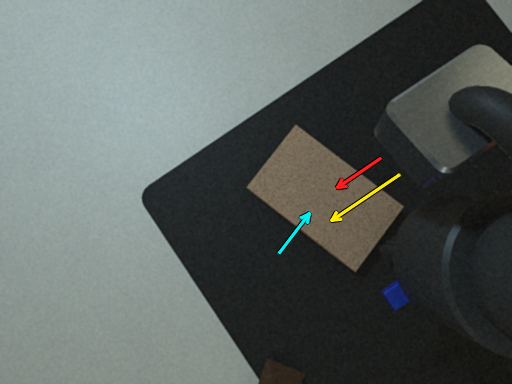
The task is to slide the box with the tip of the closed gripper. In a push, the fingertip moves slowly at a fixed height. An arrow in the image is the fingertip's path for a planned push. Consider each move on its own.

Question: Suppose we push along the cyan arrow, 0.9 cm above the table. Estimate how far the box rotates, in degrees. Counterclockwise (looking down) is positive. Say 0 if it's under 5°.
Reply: 0

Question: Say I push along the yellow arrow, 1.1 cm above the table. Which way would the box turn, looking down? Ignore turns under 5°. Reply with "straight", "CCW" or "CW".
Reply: CW
